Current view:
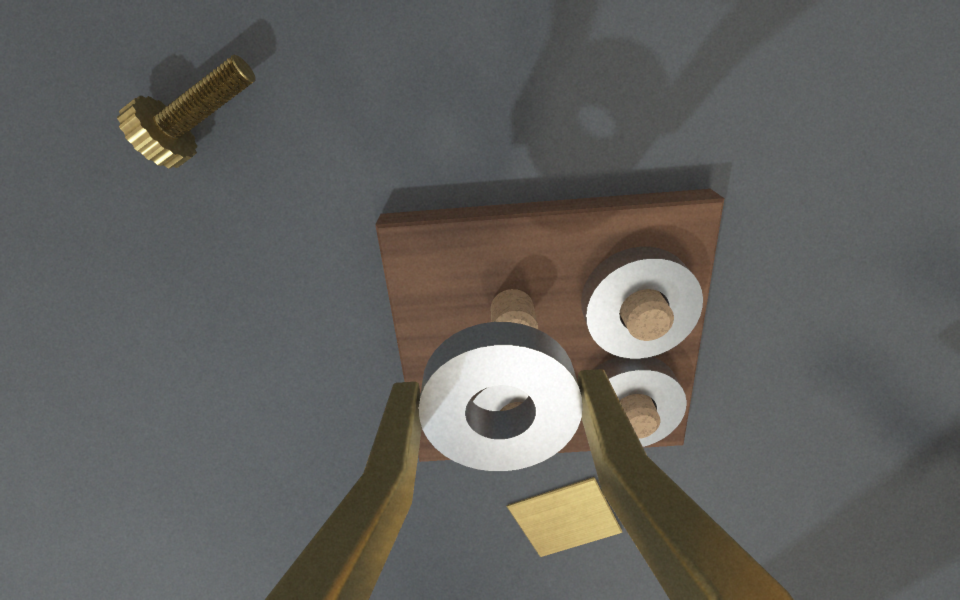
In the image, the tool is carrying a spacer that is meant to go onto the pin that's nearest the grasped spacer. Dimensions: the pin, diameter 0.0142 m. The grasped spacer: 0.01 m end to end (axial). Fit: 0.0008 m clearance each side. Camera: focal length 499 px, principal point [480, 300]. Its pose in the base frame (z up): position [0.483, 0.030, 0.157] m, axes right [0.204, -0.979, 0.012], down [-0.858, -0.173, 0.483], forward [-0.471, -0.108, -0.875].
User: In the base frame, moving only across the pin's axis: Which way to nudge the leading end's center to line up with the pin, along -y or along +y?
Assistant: -y
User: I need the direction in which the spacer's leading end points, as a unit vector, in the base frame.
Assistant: [0.00, 0.00, -1.00]
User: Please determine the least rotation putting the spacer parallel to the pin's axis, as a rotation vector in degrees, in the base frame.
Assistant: [0, 0, 0]
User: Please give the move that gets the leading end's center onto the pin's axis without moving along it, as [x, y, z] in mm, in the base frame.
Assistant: [-5.2, -7.9, 0.0]
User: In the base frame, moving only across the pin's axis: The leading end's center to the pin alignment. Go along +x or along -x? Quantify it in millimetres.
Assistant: 5 mm -x
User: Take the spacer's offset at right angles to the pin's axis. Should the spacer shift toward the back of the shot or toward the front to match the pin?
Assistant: Toward the back
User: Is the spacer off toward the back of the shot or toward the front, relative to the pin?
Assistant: Toward the front
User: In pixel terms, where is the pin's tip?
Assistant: [515, 334]
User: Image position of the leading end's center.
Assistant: [498, 385]
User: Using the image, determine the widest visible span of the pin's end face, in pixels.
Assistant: 35
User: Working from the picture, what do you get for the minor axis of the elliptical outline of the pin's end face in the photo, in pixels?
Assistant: 29
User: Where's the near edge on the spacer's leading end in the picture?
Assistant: [490, 321]
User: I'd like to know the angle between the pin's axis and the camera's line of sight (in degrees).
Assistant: 33.1
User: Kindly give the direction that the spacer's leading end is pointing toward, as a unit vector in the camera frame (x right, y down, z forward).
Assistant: [-0.01, -0.48, 0.88]
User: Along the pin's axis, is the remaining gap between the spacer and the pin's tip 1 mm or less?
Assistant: no
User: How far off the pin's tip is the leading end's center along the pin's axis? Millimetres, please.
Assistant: 33 mm
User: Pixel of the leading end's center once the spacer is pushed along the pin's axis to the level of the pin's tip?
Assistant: [493, 315]
